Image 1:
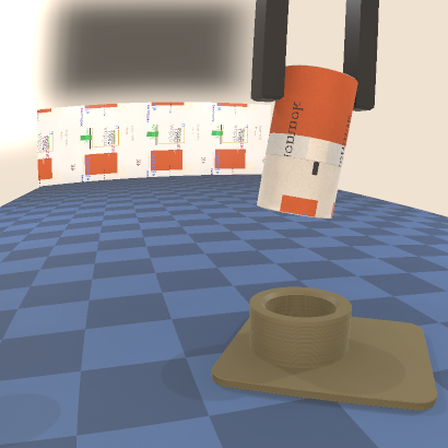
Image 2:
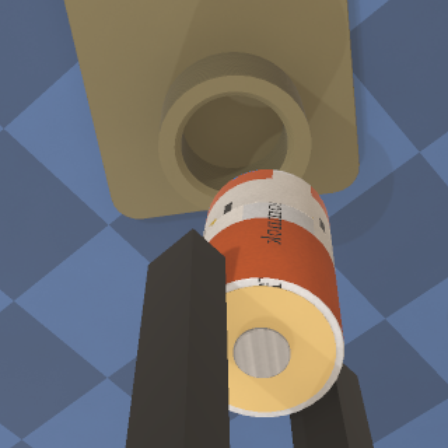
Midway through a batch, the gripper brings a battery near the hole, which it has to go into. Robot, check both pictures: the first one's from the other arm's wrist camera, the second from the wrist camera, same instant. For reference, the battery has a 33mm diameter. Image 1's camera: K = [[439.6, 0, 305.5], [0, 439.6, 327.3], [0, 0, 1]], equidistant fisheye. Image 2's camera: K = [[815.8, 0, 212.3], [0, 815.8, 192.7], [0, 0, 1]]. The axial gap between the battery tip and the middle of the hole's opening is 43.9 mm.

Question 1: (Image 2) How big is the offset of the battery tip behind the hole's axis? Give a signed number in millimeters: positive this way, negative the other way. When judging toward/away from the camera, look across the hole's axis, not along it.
3.7
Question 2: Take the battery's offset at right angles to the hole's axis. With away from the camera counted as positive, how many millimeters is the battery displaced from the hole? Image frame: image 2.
3.7 mm
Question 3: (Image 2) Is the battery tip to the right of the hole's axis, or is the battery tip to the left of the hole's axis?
right
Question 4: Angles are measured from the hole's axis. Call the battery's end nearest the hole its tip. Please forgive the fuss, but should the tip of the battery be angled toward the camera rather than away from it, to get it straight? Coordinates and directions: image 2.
Yes
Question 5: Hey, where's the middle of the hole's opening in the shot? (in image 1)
(300, 302)
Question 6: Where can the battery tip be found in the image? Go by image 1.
(294, 211)
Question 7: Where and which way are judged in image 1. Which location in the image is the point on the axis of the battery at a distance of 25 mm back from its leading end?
(304, 155)
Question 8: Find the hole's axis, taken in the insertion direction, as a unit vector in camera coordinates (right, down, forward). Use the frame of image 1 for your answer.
[-0.05, 0.92, 0.39]
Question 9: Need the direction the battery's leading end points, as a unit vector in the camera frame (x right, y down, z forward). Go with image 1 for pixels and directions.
[-0.18, 0.93, 0.33]
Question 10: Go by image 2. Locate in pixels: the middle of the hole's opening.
(234, 148)
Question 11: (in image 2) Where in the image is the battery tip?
(267, 226)
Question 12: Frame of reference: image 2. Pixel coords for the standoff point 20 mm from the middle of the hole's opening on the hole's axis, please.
(237, 176)
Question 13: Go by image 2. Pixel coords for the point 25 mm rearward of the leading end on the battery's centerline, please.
(265, 268)
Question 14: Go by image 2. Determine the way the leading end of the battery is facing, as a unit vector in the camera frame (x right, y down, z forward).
[0.08, -0.38, 0.92]
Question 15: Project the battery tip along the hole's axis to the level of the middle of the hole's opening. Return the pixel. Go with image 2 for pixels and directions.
(257, 156)
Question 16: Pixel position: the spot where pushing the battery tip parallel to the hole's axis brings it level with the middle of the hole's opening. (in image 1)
(290, 306)
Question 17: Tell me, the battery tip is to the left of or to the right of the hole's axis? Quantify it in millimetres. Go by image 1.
4.9 mm left
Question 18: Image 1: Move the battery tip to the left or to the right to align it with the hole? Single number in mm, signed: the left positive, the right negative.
-4.9
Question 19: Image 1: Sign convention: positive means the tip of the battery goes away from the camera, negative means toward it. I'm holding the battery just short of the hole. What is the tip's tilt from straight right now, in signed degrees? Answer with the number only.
-3
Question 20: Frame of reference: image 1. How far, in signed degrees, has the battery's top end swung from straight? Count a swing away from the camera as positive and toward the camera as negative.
+3°
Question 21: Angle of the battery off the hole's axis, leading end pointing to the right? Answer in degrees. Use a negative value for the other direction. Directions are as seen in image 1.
-7
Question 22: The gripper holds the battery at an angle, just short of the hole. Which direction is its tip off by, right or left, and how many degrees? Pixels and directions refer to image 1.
Left, 7 degrees
